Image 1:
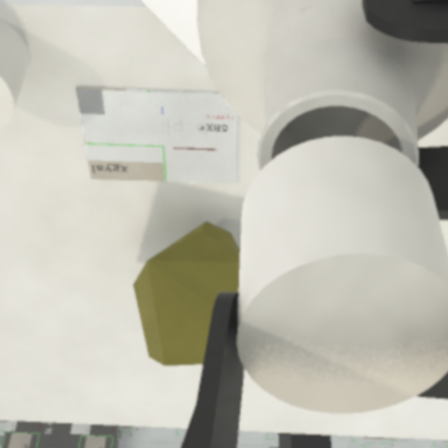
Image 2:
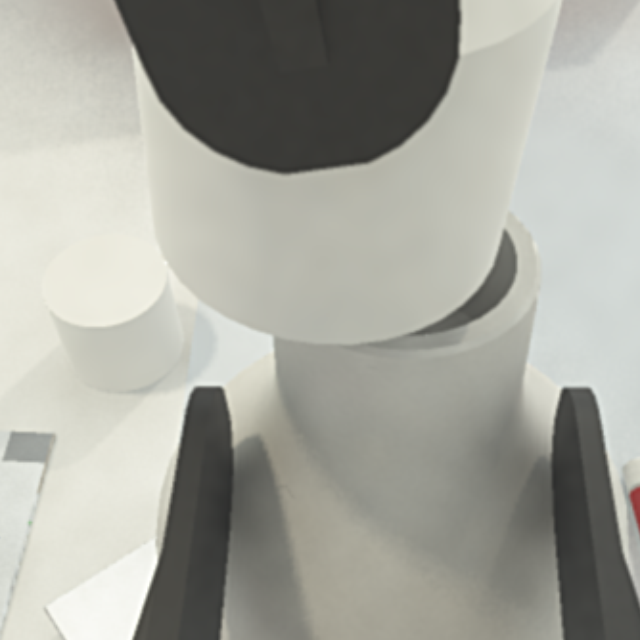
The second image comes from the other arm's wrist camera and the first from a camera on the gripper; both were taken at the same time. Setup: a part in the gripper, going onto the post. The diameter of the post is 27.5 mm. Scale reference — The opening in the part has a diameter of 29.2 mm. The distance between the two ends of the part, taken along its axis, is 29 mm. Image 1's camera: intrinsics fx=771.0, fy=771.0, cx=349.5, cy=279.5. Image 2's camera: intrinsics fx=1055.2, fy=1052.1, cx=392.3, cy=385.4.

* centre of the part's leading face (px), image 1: (338, 218)

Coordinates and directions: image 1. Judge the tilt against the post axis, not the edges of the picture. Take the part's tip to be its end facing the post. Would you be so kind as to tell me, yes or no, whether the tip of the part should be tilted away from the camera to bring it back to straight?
No

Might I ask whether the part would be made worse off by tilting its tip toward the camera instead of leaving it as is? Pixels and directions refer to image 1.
No
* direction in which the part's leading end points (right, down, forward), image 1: [-0.08, -0.67, 0.74]

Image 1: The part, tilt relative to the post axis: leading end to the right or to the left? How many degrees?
5.3° left

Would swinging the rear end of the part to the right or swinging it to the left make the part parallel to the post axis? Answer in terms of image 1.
left
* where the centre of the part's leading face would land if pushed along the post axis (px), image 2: (330, 258)

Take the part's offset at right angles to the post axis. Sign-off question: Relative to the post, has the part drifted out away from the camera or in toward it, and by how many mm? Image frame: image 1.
Out away from the camera, 7 mm

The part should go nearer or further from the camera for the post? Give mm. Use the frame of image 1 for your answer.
Nearer, 7 mm.
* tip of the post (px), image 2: (404, 255)
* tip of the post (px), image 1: (337, 162)
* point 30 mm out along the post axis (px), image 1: (332, 291)
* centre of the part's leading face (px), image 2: (329, 211)
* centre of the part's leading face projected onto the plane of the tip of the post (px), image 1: (339, 196)
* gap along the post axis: 0.006 m
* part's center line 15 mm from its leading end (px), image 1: (345, 276)

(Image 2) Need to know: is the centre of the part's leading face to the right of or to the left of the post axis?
left

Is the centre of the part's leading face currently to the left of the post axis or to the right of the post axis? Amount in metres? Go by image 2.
0.007 m left
